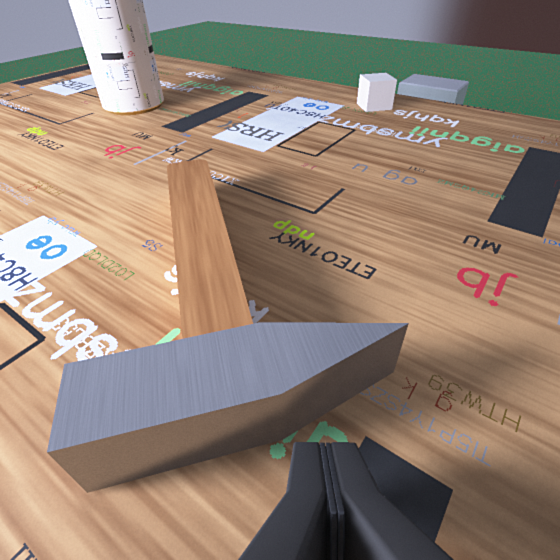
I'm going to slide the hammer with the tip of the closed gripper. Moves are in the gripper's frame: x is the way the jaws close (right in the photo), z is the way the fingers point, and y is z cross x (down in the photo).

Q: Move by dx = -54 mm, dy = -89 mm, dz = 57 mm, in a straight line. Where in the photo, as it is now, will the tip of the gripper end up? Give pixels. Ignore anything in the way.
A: [191, 202]

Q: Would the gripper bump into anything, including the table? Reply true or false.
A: true

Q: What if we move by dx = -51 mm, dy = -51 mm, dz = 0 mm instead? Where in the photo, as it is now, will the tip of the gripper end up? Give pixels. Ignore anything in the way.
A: [153, 303]

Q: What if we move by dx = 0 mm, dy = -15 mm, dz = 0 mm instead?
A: [325, 423]
